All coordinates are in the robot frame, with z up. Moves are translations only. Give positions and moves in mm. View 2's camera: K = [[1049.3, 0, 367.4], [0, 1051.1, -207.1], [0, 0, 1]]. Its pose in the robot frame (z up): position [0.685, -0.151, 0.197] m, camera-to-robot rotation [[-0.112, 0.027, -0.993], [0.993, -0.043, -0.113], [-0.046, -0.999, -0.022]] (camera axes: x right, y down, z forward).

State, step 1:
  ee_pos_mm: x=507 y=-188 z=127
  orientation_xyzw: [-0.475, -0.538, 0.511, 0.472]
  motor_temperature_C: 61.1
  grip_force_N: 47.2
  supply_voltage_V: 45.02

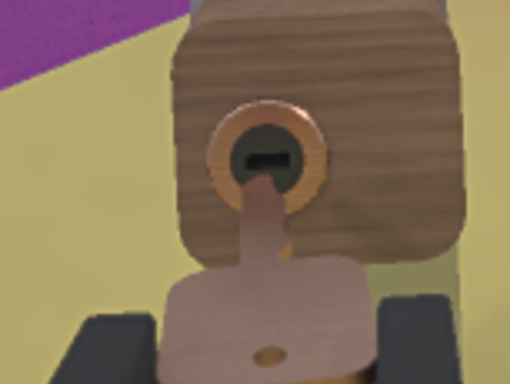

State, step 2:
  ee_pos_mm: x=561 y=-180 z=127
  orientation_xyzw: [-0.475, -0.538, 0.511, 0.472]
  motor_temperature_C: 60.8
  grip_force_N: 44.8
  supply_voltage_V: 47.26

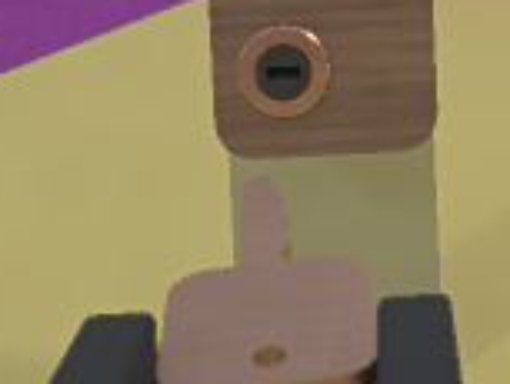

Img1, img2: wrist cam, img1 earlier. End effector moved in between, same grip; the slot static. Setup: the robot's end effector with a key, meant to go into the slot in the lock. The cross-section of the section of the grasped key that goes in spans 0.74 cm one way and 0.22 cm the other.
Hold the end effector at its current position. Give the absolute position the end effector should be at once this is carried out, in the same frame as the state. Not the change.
x=561 y=-180 z=127
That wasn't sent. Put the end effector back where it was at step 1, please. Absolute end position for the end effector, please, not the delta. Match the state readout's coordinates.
x=507 y=-188 z=127
